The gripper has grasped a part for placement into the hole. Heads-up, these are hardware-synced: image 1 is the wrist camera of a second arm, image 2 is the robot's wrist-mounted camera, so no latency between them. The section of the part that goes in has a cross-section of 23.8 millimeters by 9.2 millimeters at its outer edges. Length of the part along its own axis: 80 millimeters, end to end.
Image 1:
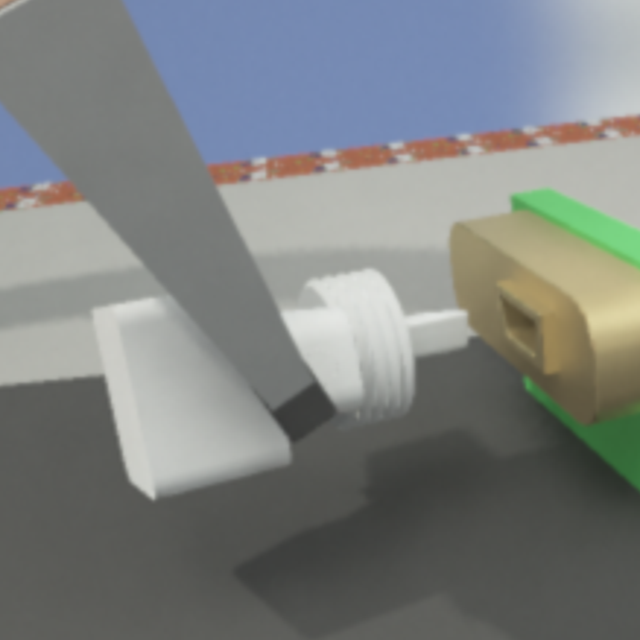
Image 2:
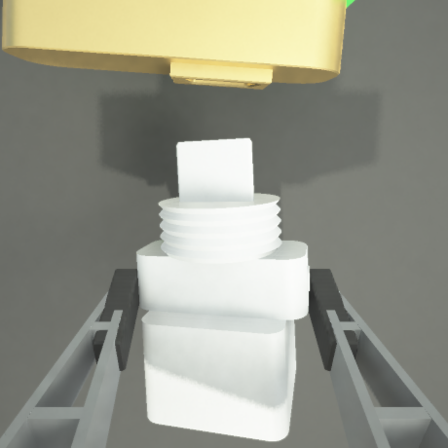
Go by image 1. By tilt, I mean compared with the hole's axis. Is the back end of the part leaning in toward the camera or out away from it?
toward
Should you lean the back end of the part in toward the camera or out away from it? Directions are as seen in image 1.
away
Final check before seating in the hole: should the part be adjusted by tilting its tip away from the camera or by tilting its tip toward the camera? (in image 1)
It should be adjusted by tilting its tip 7° toward the camera.
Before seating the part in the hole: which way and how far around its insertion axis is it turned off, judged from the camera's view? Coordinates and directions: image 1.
counterclockwise 17°
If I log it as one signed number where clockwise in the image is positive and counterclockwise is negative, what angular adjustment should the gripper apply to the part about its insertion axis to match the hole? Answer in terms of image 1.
17°
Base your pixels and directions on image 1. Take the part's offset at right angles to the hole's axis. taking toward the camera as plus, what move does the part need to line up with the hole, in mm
-1 mm
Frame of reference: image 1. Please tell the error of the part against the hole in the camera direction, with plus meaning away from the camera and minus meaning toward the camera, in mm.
-1 mm
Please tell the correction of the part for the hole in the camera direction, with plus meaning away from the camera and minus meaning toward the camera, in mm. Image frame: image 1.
+1 mm
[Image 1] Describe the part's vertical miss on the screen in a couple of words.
Too far up
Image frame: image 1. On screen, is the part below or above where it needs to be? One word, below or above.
above
